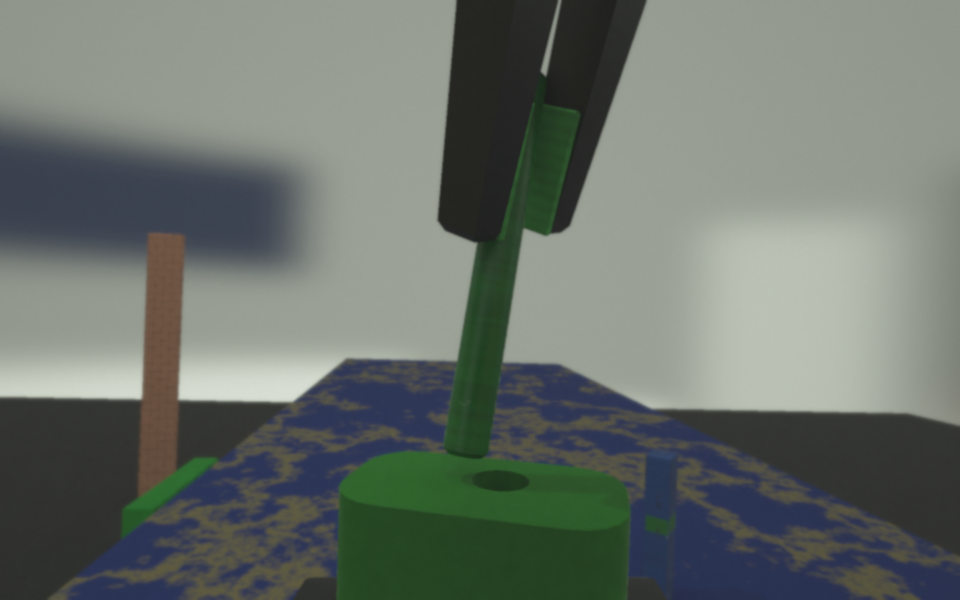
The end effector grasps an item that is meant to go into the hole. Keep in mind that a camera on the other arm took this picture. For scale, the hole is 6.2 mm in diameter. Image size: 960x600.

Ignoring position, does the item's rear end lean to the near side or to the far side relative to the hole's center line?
Far side
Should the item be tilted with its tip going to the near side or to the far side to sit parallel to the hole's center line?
Far side
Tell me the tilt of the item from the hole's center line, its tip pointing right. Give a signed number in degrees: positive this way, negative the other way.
-7.4
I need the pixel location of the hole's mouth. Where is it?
[500, 480]
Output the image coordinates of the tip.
[464, 454]
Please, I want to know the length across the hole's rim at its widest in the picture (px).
59 px
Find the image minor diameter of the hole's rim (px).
21 px
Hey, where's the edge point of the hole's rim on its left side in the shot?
[470, 479]
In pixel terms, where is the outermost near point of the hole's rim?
[500, 491]
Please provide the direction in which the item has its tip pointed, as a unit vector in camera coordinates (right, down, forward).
[-0.16, 0.98, -0.12]
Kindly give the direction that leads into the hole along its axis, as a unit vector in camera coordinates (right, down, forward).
[-0.03, 1.00, 0.03]
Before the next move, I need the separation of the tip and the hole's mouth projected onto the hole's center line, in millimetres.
2.5 mm
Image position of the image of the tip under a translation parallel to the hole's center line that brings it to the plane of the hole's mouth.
[464, 478]
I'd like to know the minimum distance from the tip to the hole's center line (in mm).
3.8 mm
